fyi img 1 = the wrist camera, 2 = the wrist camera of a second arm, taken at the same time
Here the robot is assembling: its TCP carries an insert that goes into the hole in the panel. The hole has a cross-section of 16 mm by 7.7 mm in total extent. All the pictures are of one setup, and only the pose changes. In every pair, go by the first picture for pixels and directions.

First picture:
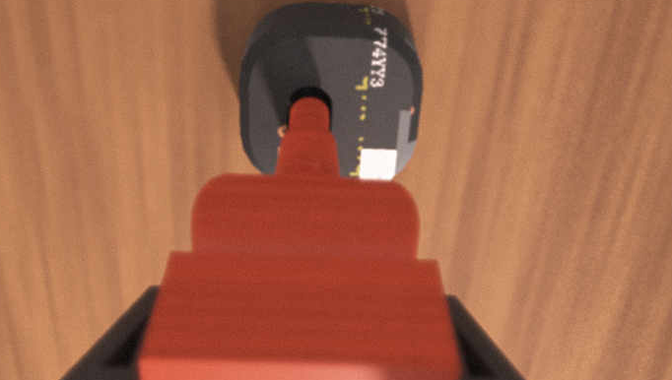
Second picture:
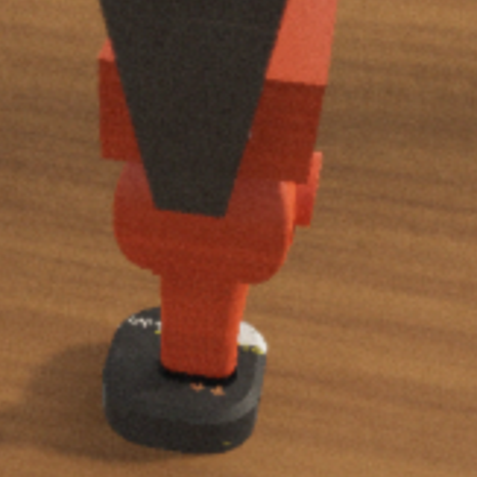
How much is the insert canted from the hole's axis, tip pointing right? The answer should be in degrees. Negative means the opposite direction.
0.0

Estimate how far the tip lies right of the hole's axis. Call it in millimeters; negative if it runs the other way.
0.0

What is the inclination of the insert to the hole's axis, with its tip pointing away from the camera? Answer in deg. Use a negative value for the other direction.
0.0

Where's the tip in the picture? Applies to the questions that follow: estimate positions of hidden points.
[308, 134]

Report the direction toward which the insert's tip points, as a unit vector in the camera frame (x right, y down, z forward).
[0.00, -0.50, 0.86]

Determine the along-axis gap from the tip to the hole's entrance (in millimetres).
2.1 mm

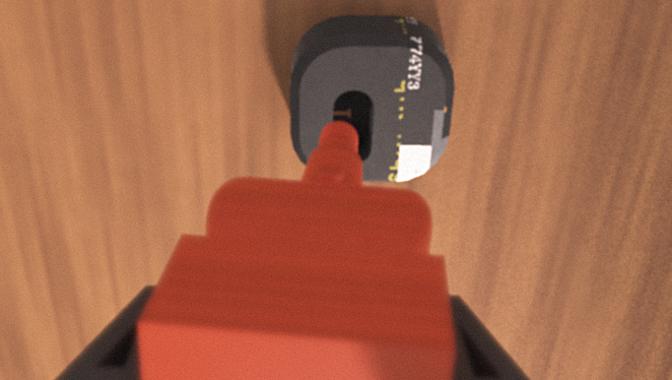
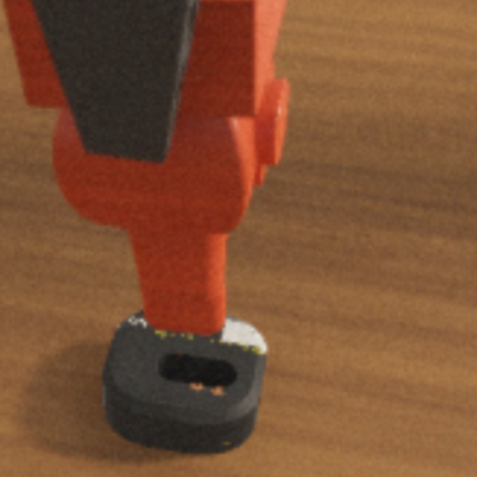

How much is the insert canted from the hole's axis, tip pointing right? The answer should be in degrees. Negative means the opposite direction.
4.5

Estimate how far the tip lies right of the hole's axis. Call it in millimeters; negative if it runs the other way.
-3.0

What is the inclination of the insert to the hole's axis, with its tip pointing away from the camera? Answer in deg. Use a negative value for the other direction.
5.8

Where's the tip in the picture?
[337, 159]

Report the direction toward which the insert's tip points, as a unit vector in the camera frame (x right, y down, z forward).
[0.09, -0.42, 0.91]

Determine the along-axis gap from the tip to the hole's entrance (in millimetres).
15.6 mm

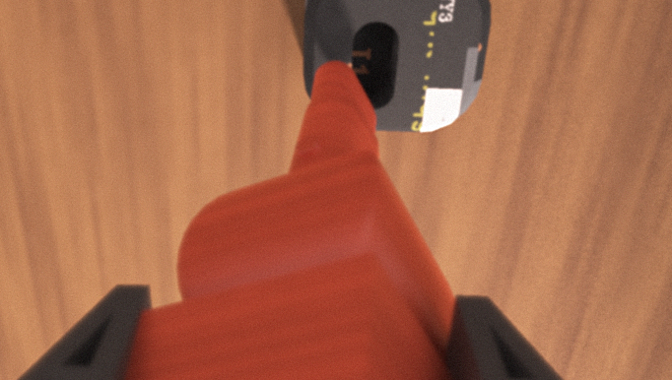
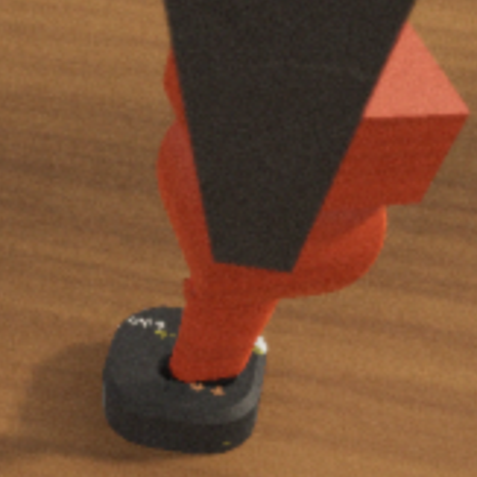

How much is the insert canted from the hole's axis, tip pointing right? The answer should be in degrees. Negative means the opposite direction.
6.2

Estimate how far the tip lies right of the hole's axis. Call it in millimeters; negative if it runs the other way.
-5.0

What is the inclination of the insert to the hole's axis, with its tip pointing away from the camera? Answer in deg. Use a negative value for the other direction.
-8.9

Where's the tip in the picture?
[346, 95]

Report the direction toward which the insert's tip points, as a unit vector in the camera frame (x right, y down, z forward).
[0.09, -0.64, 0.77]

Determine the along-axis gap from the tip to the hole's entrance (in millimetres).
6.4 mm
